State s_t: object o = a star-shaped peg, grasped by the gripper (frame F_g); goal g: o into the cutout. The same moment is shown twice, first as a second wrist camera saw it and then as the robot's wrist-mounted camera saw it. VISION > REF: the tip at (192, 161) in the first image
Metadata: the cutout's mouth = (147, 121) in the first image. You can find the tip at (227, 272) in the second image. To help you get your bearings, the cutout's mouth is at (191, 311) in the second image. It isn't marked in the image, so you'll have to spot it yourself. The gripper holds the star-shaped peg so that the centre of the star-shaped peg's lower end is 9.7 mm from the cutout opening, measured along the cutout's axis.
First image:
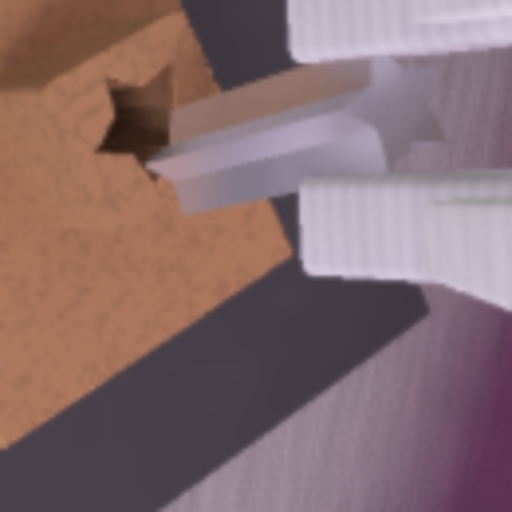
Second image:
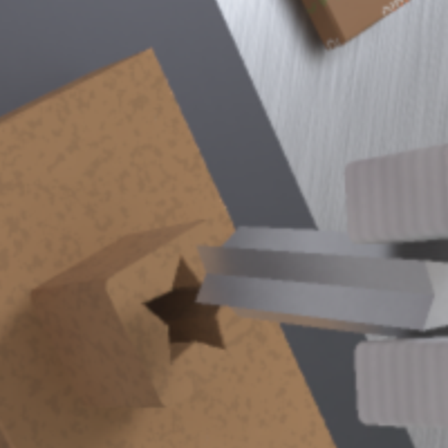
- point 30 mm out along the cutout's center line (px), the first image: (290, 117)
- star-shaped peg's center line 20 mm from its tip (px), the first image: (282, 137)
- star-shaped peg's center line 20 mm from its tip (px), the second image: (328, 281)
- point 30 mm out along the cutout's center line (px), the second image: (328, 298)
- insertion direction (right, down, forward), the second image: [-0.58, 0.03, 0.81]
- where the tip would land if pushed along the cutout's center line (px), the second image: (187, 277)
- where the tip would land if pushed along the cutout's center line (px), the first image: (150, 161)

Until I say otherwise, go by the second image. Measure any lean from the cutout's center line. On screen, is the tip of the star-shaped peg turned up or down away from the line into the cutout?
up

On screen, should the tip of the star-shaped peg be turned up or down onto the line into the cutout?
down

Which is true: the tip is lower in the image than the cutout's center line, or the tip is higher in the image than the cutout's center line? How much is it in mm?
4.6 mm higher

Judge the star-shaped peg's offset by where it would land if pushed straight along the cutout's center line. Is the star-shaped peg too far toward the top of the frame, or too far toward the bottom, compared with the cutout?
Too far toward the top

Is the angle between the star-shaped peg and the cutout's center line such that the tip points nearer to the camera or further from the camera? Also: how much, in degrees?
2 degrees nearer

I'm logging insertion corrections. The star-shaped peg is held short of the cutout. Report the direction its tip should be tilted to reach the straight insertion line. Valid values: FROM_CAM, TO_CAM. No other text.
FROM_CAM

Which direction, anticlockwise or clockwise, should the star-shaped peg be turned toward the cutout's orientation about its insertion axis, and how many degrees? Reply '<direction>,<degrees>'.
anticlockwise,25

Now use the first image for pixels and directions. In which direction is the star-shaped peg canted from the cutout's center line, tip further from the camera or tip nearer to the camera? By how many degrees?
3 degrees further

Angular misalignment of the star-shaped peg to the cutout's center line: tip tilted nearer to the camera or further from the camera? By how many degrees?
3 degrees further
